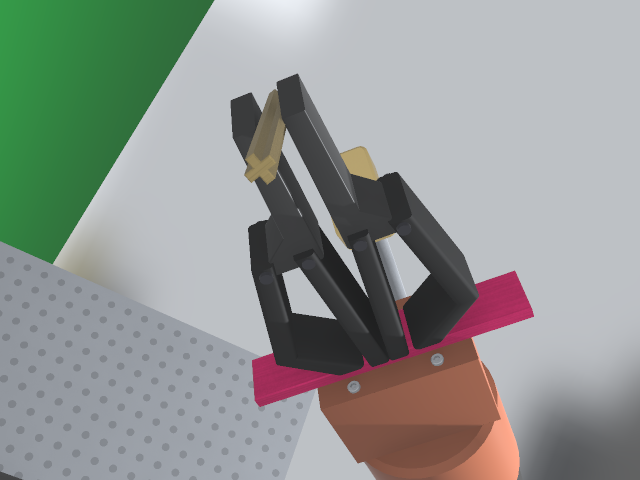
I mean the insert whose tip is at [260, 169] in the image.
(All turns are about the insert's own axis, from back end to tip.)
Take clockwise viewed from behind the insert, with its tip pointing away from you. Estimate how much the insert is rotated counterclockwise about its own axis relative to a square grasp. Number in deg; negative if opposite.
-18
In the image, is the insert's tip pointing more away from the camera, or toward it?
toward
